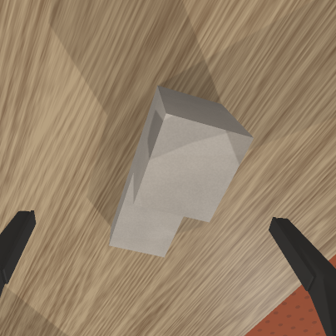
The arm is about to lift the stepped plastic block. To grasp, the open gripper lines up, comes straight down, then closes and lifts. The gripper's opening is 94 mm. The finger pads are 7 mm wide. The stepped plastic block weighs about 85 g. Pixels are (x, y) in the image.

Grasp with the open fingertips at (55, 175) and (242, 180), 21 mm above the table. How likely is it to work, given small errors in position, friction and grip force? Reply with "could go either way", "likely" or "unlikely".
could go either way
